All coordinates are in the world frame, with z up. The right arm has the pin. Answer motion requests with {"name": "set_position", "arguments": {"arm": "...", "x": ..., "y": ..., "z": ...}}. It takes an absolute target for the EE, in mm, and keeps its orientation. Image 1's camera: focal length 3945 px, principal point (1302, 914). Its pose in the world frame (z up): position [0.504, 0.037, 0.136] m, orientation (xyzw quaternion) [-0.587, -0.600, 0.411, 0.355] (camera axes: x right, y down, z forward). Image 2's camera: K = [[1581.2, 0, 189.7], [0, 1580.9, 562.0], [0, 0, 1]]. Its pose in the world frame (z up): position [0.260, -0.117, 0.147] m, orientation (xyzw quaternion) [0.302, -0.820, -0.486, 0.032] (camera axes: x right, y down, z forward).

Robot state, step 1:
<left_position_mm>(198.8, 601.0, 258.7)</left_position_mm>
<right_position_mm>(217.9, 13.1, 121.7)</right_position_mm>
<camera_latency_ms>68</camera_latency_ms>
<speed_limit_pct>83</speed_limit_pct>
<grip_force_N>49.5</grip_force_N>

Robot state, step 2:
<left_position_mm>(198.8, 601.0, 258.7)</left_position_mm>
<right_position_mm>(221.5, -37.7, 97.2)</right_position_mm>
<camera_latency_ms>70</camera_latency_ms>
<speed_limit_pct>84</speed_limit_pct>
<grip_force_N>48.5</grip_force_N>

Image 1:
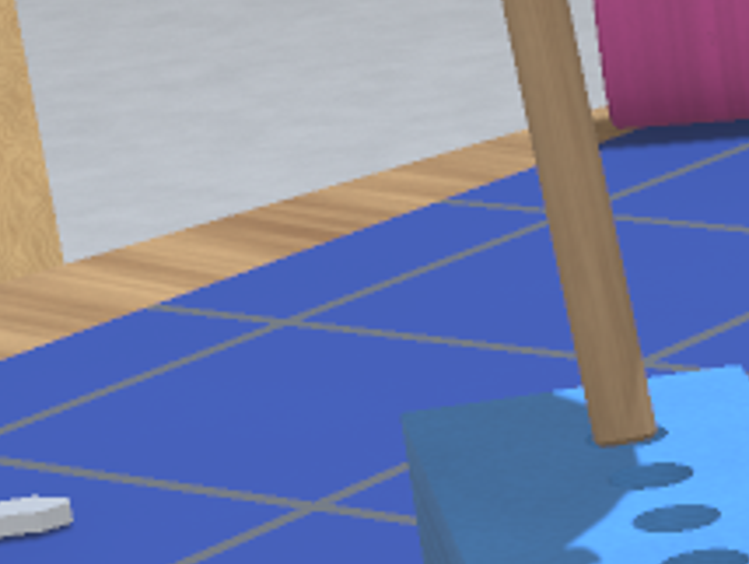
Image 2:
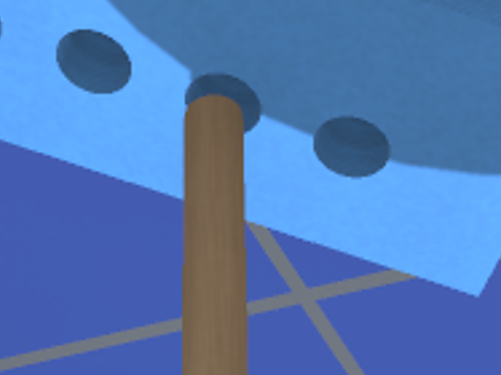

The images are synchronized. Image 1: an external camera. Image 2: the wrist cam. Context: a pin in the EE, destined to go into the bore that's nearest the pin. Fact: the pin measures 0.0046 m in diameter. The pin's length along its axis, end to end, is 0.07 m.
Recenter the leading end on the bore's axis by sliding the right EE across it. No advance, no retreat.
{"name": "set_position", "arguments": {"arm": "right", "x": 220.6, "y": -36.5, "z": 97.2}}
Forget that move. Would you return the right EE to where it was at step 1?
{"name": "set_position", "arguments": {"arm": "right", "x": 217.9, "y": 13.1, "z": 121.7}}
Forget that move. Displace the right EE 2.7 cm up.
{"name": "set_position", "arguments": {"arm": "right", "x": 221.5, "y": -37.7, "z": 124.2}}
